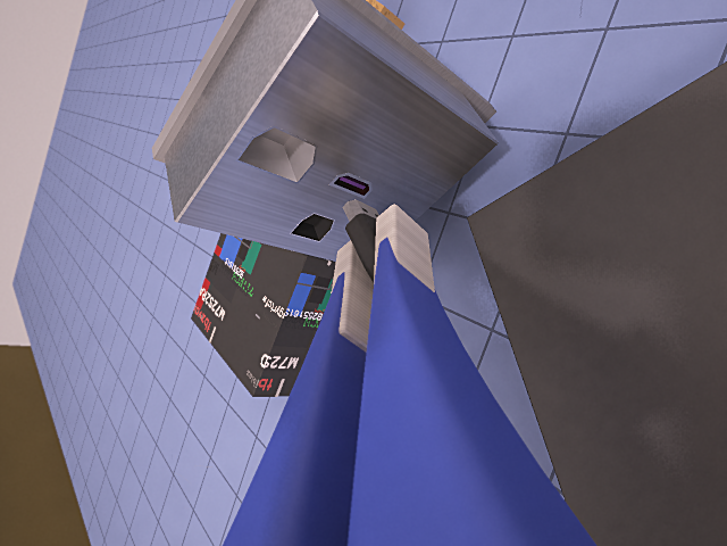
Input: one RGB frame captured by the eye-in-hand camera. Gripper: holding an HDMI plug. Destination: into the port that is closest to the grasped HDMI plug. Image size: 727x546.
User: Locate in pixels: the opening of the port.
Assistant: (353, 184)

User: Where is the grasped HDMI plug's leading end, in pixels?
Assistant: (361, 208)

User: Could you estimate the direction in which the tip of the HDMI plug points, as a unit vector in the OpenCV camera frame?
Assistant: [-0.36, -0.75, 0.55]

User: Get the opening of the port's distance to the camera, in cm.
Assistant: 15.7 cm

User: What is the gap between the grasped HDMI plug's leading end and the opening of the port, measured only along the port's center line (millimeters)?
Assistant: 10.9

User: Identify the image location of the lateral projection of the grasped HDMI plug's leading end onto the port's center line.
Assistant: (364, 208)

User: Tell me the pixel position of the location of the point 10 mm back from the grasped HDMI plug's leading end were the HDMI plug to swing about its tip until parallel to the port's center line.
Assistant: (371, 232)

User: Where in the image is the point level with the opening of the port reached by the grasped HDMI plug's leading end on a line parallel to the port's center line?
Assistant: (350, 185)

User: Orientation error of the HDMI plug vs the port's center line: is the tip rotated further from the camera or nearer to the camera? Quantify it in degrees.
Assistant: 1.6° further
